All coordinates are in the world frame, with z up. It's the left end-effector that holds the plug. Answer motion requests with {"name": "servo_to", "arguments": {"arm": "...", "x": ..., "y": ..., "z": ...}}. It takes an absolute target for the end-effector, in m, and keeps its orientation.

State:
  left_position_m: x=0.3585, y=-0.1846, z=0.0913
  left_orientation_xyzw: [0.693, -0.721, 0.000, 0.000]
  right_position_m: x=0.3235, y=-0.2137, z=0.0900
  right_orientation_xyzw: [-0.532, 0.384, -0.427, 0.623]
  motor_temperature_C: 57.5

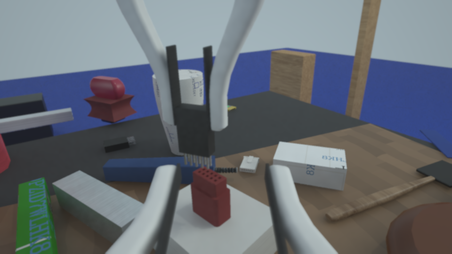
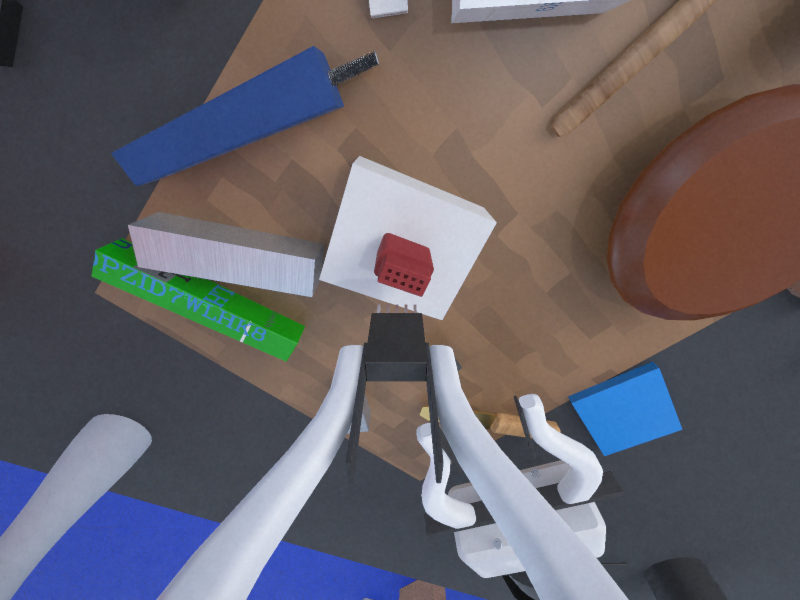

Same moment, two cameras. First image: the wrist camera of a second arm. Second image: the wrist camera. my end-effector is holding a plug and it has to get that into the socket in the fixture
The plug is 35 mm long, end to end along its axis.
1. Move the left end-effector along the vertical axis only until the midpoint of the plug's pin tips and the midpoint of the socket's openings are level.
{"name": "servo_to", "arguments": {"arm": "left", "x": 0.3585, "y": -0.1846, "z": 0.0808}}
